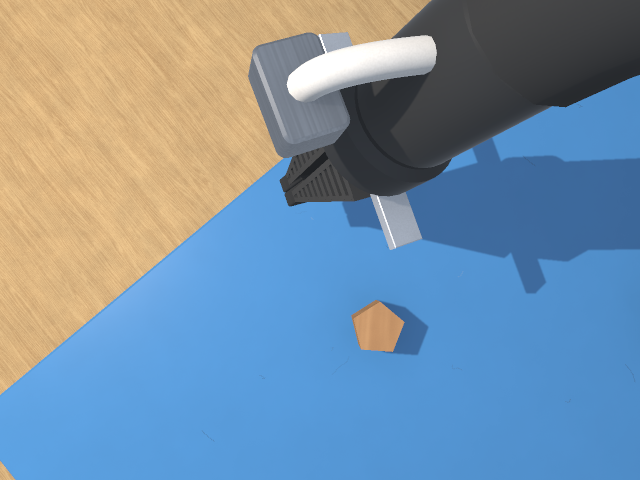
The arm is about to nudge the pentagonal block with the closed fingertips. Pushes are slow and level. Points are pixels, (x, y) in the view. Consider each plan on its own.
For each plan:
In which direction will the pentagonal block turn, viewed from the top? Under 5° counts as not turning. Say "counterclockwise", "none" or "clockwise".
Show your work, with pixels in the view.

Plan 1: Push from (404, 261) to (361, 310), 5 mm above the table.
Center of mass: (376, 326)
Looking along the push, its line passes 16 mm right of the center of mass.
Pushing on the right turns it counterclockwise.
Answer: counterclockwise

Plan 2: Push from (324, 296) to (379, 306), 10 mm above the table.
Center of mass: (376, 326)
Looking along the push, its line passes 16 mm left of the center of mass.
Pushing on the left turns it clockwise.
Answer: clockwise

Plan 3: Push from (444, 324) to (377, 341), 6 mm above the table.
Center of mass: (376, 326)
Looking along the push, its line passes 13 mm left of the center of mass.
Pushing on the left turns it clockwise.
Answer: clockwise
